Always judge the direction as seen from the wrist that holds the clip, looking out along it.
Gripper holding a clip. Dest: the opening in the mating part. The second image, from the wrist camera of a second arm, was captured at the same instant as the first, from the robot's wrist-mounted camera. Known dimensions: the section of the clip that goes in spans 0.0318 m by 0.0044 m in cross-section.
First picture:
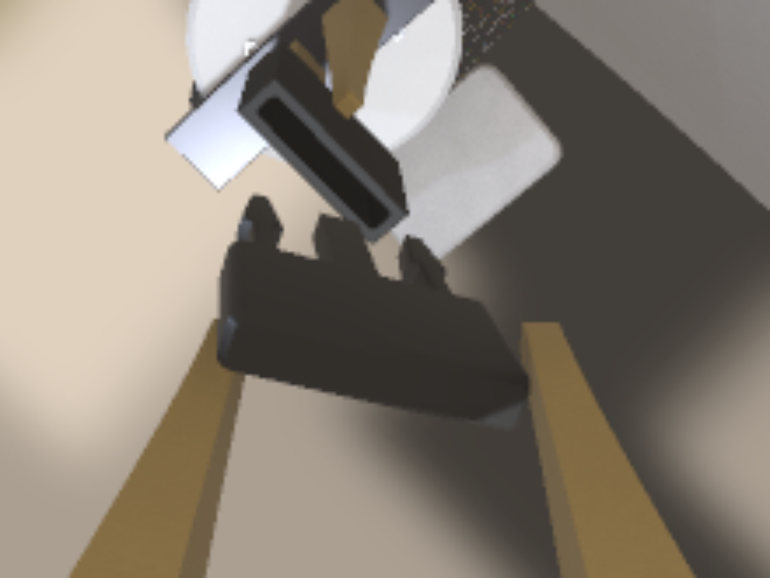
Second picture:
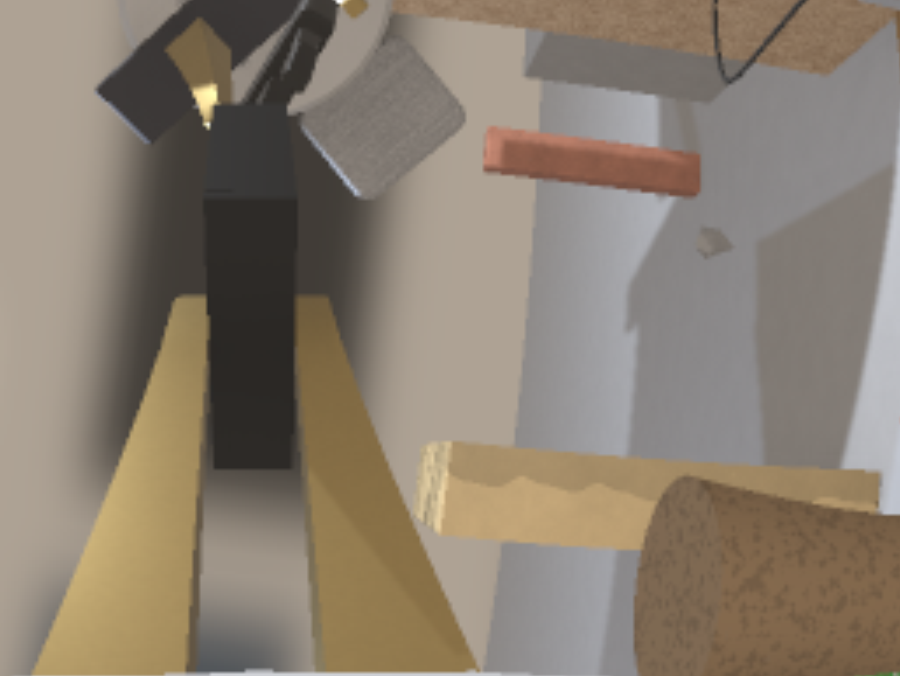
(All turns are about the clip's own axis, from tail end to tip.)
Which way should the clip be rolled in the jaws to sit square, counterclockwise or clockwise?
counterclockwise
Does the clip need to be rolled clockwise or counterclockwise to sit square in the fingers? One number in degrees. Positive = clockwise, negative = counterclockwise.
-18
